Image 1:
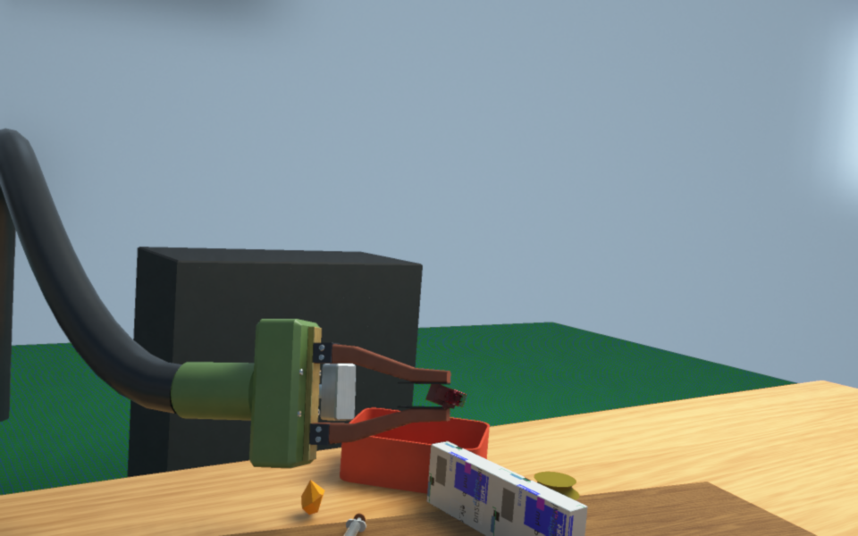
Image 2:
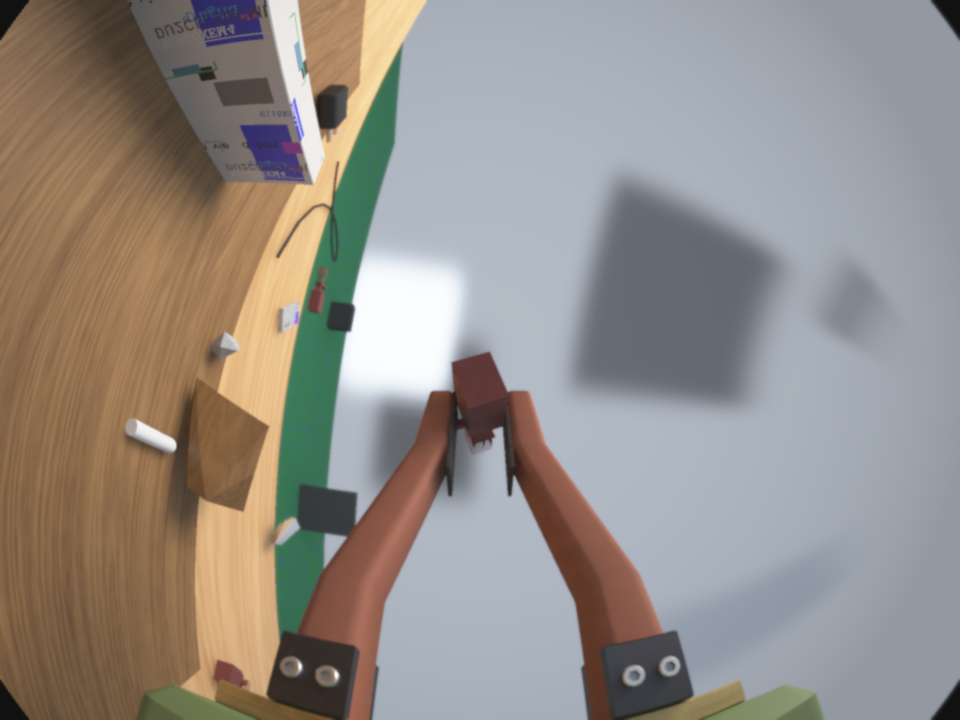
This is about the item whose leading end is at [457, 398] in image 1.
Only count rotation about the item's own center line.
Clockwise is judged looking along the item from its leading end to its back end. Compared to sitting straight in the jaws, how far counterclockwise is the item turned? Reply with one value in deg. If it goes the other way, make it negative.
-19
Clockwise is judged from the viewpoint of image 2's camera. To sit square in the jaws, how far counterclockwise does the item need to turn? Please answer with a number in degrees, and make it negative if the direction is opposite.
-19
